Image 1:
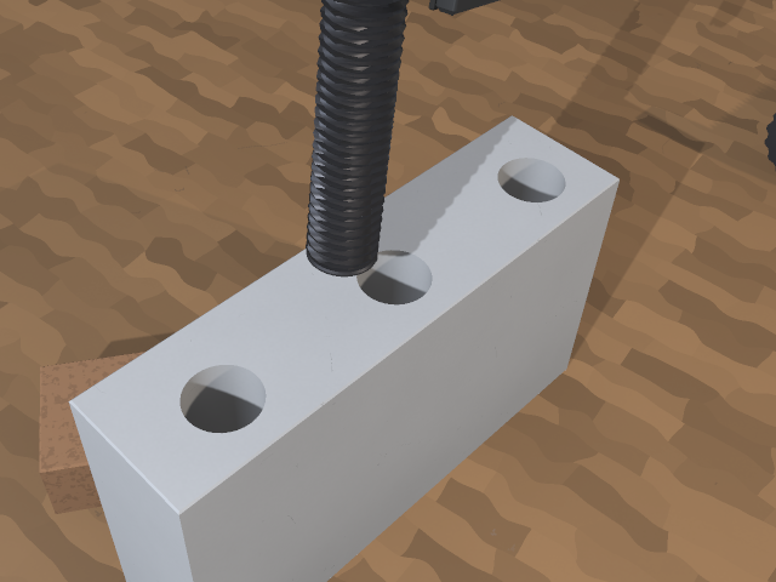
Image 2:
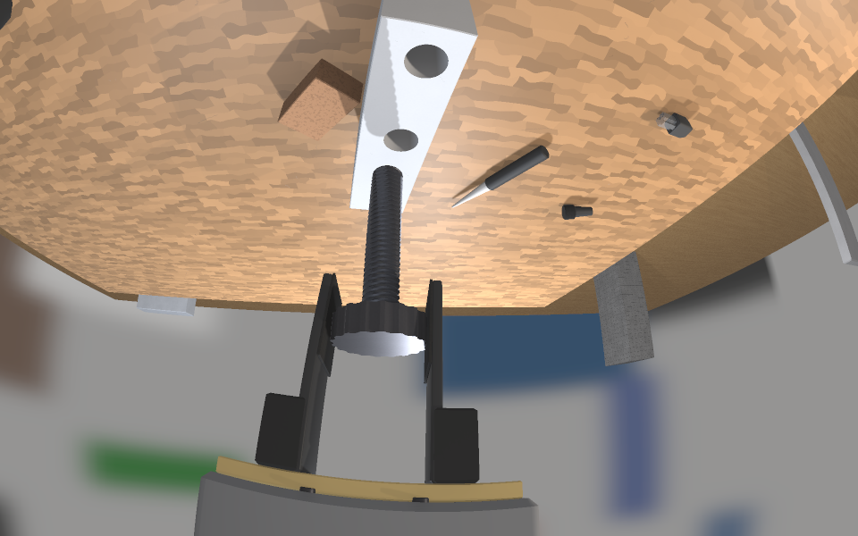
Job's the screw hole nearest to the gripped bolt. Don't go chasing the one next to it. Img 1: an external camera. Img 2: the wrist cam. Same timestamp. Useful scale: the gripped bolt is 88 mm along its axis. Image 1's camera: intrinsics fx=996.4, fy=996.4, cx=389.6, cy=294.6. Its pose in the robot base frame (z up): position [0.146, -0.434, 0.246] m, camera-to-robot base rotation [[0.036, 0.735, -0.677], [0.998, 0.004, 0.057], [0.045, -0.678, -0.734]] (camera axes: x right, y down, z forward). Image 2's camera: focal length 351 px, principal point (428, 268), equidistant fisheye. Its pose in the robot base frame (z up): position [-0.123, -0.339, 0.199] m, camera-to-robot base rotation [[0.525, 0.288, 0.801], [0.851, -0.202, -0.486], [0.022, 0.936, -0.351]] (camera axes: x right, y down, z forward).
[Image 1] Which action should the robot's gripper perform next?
Swing the gripped bolt's back end 3.3° left and 6.3° towards the camera, pivoting on its tip. Move the gripped bolt 12.1 mm right and 6.7 mm away from the camera. Then push it straight in.
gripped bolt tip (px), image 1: (341, 255)
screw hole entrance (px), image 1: (394, 276)
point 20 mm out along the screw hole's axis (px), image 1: (398, 213)
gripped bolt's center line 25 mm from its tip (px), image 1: (350, 159)
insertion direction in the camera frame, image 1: [-0.04, 0.68, 0.73]
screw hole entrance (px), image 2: (401, 140)
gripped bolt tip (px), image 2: (387, 175)
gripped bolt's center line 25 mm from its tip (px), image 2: (385, 214)
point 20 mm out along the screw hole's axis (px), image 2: (400, 172)
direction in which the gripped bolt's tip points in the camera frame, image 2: [-0.02, -0.89, 0.46]
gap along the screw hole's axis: 13.0 mm
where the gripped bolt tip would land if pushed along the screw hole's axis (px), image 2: (388, 155)
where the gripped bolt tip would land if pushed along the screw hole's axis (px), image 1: (340, 295)
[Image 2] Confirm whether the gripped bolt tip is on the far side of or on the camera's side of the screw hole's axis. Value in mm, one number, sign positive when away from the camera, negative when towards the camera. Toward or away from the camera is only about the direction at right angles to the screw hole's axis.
+12.4
